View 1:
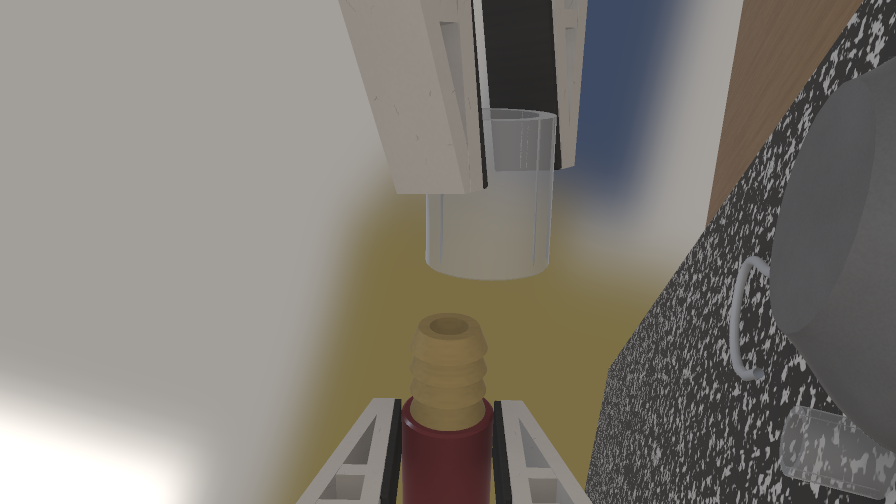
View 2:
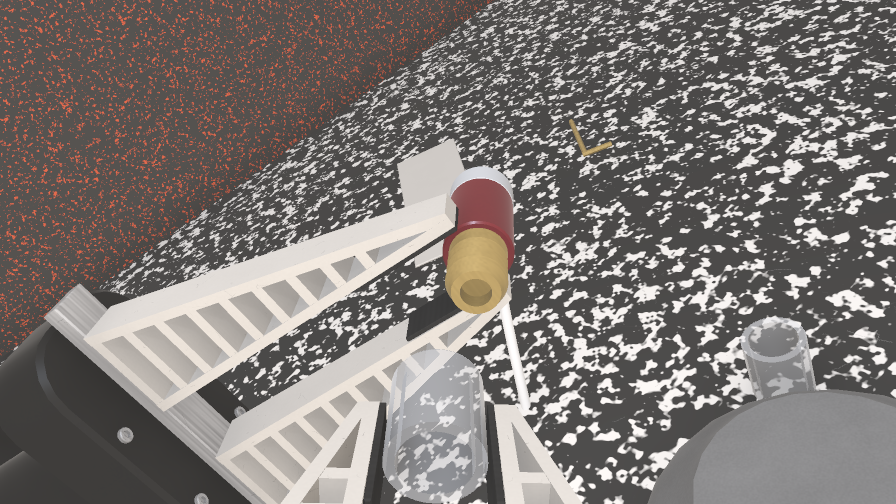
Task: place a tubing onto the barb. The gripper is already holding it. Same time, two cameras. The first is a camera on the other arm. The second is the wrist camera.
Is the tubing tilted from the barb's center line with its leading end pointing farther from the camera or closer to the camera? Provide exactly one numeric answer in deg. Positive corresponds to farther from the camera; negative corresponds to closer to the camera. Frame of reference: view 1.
-4

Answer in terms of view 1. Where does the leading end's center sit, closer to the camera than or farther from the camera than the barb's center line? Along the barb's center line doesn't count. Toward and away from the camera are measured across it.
Closer

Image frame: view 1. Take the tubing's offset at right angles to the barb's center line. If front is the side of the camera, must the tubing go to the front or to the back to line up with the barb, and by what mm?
To the back, 15.6 mm.
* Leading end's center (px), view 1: (486, 261)
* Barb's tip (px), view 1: (449, 326)
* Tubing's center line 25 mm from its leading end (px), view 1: (490, 128)
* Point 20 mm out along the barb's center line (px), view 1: (450, 240)
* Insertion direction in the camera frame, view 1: [-0.02, 0.94, 0.35]
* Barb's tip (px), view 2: (475, 292)
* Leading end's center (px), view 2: (437, 386)
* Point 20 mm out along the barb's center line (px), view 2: (473, 336)
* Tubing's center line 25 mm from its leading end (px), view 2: (435, 455)
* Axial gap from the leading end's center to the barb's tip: 21.5 mm
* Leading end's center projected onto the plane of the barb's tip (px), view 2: (443, 337)
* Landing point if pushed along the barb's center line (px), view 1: (483, 362)

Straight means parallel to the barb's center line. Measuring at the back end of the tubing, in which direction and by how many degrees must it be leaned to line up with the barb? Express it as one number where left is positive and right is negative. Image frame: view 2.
+3°

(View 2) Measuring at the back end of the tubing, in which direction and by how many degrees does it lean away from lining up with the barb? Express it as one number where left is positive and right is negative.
-3°
